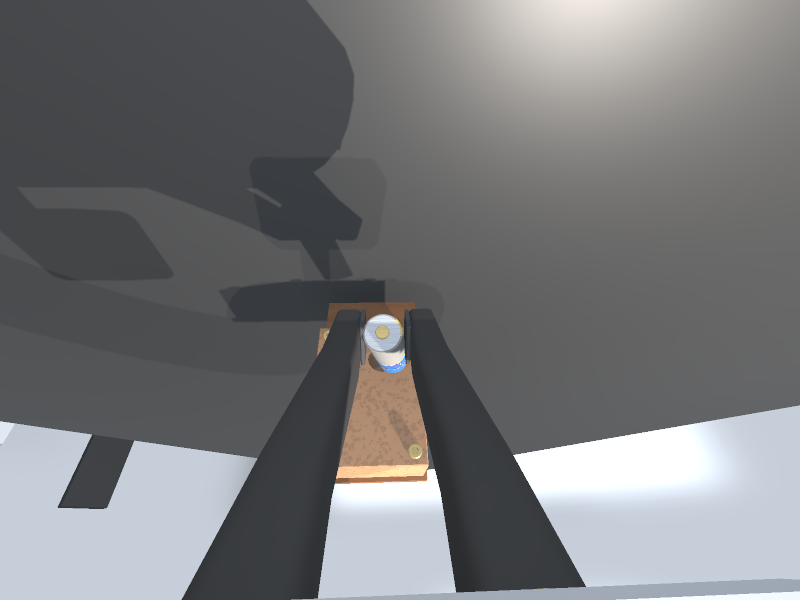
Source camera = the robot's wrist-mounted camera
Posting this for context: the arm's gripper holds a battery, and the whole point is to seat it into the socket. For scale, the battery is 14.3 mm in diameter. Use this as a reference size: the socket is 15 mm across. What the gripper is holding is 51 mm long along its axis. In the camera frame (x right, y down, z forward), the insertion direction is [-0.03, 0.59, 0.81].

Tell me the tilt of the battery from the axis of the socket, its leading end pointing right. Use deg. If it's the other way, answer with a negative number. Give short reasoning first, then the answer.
Leading end at (392, 358)
50 mm back along its center line: (382, 332)
If it were straight, that would be at (394, 299)
The difference has a component of 12.0 px left
At about 2.76 px/mm, that's 12.0 / 2.76 = 4.3 mm
Its rear end leans asin(4.3 / 50) = 5° that way, so its leading end points right
=> 5
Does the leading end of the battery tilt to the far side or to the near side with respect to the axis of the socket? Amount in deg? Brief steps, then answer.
If it were straight, the battery would be seen about 26° from end-on
It's seen about 11° from end-on
Its rear end leans 26 - 11 = 15° to the near side, so its leading end points to the far side
=> far side, 15 degrees
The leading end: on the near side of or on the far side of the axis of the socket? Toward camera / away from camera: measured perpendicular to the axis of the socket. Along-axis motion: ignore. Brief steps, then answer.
Leading end at (392, 358), socket at (382, 358)
Gap along the axis ≈ 5.3 mm
Pushed straight in, it lands at (392, 363)
Its miss has a component of 5.0 px to the near side
Scale that way ≈ 1.82 px/mm
Offset = 5.0 / 1.82 = 2.7 mm
=> near side
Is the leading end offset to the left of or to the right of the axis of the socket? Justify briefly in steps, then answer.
Leading end at (392, 358), socket at (382, 358)
Gap along the axis ≈ 5.3 mm
Pushed straight in, it lands at (392, 363)
Its miss has a component of 9.9 px right
Scale that way ≈ 1.98 px/mm
Offset = 9.9 / 1.98 = 5.0 mm
=> right
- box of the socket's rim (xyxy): [368, 344, 397, 371]
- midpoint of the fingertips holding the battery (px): (385, 326)
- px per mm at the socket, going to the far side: 1.8
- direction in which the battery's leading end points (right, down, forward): [0.06, 0.35, 0.93]
